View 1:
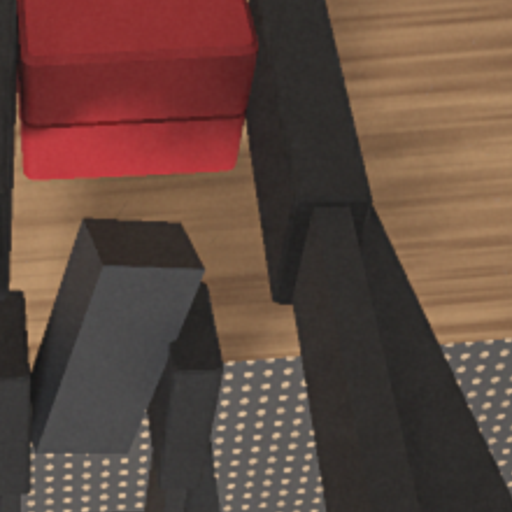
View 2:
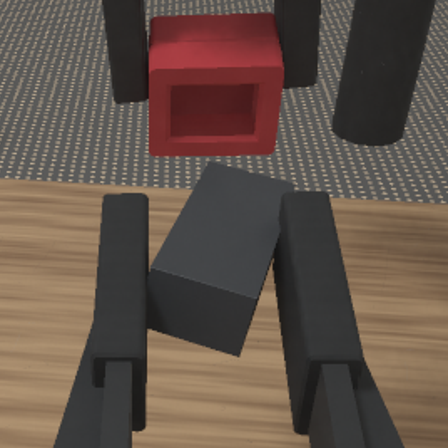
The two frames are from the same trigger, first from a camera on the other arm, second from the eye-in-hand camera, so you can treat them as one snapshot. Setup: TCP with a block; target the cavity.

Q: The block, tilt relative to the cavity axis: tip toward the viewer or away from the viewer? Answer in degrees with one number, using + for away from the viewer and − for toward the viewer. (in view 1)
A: +17.3

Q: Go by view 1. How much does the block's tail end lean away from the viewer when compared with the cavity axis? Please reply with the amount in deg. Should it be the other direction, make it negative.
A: -17.3

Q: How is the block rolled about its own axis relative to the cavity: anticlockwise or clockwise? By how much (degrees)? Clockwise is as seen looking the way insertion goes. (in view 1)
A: 8.5° clockwise

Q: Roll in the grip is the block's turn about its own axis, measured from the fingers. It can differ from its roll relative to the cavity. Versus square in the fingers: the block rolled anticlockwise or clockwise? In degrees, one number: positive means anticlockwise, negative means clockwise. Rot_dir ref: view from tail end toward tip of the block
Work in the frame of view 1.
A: -10.4

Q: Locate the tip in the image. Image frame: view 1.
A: [143, 243]

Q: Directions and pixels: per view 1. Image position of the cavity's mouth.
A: [121, 112]

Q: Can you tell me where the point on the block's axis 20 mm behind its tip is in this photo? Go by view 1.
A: [110, 330]

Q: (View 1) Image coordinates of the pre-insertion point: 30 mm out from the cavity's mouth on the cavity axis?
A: [111, 233]

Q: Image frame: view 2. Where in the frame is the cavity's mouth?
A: [213, 113]

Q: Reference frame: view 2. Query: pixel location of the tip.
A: [245, 198]

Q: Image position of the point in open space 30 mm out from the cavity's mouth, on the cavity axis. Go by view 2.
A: [218, 197]

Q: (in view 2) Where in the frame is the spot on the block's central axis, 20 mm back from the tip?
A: [225, 242]

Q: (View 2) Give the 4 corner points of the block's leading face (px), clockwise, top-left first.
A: [209, 160], [296, 183], [280, 236], [196, 212]

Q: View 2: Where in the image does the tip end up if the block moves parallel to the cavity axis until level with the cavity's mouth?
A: [236, 109]

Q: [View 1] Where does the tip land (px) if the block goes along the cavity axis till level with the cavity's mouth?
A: [157, 115]
